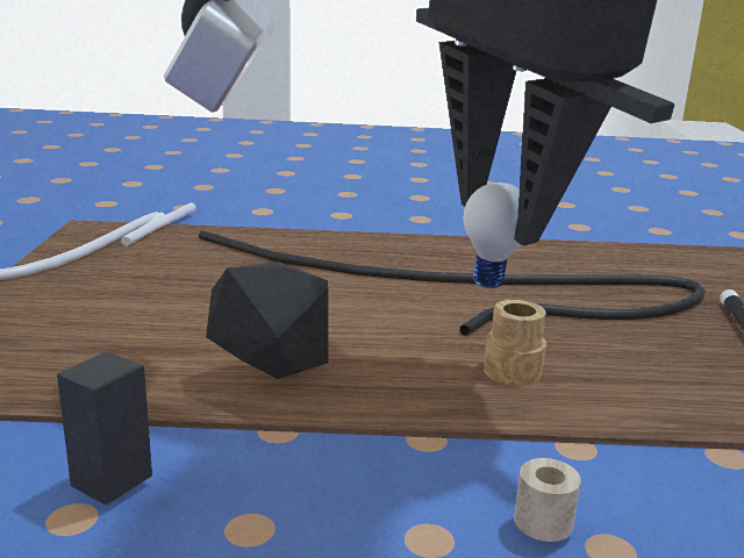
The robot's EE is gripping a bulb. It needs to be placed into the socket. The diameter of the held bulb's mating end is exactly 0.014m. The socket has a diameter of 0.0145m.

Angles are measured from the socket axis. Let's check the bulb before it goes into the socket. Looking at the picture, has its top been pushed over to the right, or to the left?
Right

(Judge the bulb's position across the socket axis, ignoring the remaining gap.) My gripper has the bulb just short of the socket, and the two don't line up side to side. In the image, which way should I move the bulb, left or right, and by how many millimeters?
Right, 15.1 mm

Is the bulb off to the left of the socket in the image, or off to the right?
It's off to the left.

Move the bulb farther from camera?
No

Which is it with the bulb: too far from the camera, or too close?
Too far from the camera, 3.8 mm.

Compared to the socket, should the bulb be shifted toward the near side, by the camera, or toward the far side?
Toward the near side, 3.8 mm.

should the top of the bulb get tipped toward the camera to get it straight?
no
